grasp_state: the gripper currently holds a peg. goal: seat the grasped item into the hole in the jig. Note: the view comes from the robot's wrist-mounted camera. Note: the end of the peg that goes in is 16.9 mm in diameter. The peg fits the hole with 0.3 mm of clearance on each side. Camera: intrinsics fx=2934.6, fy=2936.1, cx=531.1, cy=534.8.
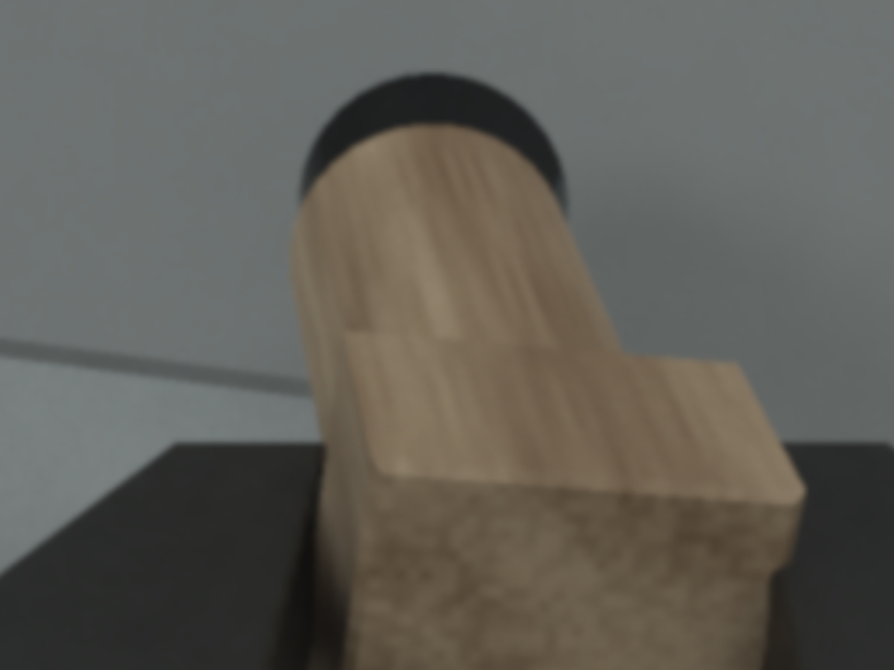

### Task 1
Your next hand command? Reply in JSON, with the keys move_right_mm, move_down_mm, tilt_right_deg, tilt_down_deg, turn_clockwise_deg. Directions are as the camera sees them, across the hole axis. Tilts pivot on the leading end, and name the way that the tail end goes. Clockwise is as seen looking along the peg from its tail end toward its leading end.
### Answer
{"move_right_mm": 0.2, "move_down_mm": 0.0, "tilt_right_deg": -8, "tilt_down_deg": -6, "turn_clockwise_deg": 0}
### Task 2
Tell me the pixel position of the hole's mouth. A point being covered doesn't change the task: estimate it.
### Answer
[433, 206]
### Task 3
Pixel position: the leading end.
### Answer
[425, 247]
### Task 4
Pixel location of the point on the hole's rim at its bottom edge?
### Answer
[435, 336]
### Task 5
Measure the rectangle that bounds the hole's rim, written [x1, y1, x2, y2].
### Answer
[298, 72, 568, 336]
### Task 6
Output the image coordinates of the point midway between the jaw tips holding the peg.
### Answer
[531, 483]
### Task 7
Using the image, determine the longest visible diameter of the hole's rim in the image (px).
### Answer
270
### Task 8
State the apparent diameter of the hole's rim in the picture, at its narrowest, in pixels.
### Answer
262
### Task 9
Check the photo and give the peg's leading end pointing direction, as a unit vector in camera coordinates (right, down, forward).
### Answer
[-0.14, -0.43, 0.89]
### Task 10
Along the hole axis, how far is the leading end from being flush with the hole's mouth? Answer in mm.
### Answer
Can't tell exactly from nearly end-on: about 7 to 27 mm. A look from the side would settle it.
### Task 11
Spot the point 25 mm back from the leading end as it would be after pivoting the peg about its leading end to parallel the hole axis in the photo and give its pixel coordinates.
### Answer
[409, 365]
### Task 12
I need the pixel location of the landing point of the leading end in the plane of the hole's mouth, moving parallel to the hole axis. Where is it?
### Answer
[430, 207]
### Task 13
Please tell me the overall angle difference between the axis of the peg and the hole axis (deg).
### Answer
10
